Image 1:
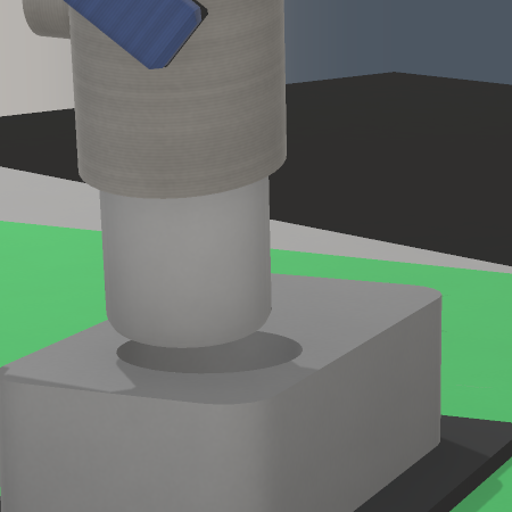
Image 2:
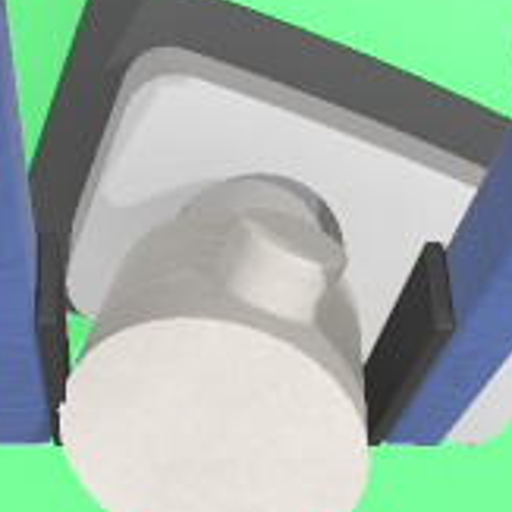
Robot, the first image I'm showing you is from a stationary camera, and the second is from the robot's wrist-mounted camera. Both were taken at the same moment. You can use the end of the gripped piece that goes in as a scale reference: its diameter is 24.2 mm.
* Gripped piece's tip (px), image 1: [189, 316]
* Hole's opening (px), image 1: [209, 350]
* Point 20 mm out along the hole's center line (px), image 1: [207, 216]
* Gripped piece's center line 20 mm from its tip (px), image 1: [184, 187]
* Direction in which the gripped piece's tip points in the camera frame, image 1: [0.02, 0.92, 0.39]
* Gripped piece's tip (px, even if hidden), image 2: [247, 252]
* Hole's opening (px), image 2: [257, 256]
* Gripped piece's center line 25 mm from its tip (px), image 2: [235, 318]
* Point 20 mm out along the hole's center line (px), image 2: [274, 306]
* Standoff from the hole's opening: 5.6 mm
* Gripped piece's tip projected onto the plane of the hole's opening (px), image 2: [243, 240]
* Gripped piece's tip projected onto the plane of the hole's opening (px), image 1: [190, 353]

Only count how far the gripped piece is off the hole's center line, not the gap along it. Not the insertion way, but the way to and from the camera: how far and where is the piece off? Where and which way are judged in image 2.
3.2 mm too close to the camera

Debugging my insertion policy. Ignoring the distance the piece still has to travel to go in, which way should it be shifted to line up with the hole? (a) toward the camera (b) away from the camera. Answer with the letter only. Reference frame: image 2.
b

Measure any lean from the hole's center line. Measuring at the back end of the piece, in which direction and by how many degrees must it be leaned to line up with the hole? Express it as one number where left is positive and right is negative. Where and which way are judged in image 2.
-9.1°

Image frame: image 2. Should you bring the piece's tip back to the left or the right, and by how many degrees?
The left, 9.1°
